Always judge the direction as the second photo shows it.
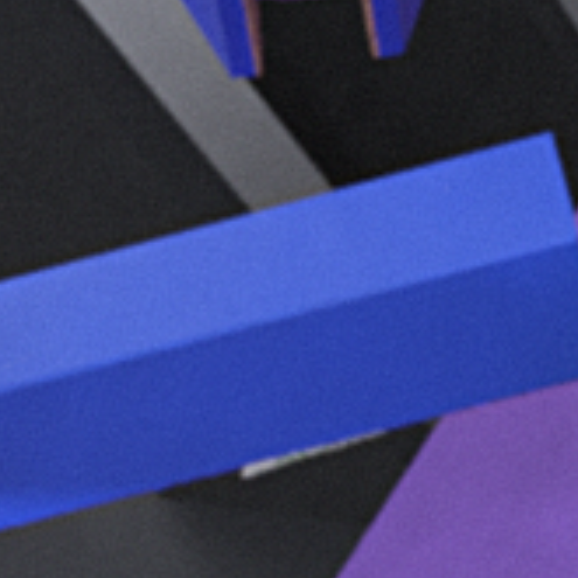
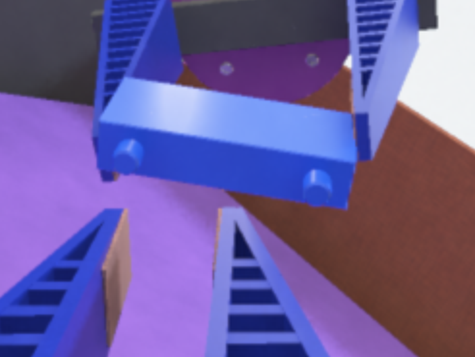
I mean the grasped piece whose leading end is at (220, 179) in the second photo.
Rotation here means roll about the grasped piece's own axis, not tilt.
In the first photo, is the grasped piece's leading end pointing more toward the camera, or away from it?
away

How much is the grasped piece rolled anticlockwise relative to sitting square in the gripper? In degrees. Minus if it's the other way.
-15.7

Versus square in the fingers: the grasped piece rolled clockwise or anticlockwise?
clockwise
